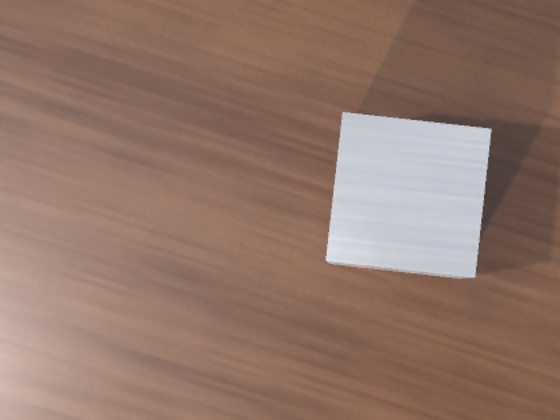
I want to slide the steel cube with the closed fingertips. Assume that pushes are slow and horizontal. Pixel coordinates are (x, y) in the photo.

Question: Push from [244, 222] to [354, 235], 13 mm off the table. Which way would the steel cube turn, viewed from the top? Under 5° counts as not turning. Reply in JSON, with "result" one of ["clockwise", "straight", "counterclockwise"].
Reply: {"result": "counterclockwise"}
